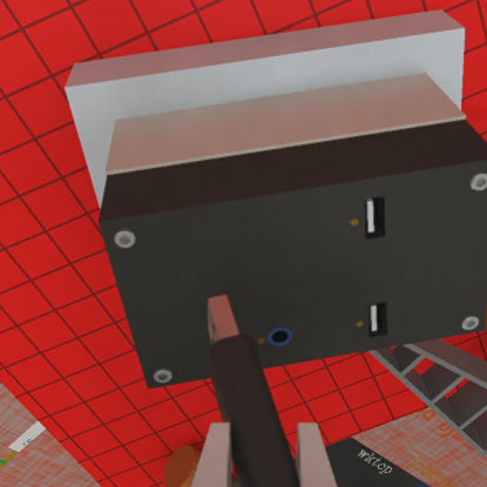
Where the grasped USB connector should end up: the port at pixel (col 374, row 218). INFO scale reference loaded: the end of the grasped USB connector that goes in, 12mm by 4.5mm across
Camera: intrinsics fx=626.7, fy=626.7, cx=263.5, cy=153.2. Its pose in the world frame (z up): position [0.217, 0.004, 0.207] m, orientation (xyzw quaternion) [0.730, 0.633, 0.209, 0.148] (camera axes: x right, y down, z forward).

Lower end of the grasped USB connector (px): (217, 312)
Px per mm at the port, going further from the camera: 3.1
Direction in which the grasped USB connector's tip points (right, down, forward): [-0.30, -0.62, 0.73]
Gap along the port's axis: 20.1 mm
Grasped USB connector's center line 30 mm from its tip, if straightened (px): (225, 423)
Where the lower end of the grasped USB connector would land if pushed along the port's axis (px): (213, 257)
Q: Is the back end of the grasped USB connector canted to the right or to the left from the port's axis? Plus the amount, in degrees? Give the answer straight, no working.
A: Right, 8°
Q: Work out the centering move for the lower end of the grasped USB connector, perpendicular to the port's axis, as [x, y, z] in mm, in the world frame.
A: [-4.1, 42.7, 0.0]
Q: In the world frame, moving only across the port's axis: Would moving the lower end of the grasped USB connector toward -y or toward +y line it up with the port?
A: +y
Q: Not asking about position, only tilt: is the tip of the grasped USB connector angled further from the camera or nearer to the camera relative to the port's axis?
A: Nearer
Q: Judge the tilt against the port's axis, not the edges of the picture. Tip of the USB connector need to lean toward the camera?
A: No
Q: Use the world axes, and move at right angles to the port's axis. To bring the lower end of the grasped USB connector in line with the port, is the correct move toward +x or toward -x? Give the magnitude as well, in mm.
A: -x, 4.1 mm
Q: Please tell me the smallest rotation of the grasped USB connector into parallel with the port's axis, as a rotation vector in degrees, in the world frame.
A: [9, -12, 0]
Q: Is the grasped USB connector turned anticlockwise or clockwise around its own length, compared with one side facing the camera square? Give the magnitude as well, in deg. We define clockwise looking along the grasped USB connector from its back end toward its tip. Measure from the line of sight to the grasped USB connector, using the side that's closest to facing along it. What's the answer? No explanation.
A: Clockwise, 10°
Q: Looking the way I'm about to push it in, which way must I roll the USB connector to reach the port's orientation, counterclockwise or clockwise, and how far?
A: Counterclockwise, 7°.
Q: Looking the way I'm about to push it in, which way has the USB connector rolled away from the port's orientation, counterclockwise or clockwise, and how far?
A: Clockwise, 7°.
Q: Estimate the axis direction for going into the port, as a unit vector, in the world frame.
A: [0.00, 0.00, -1.00]
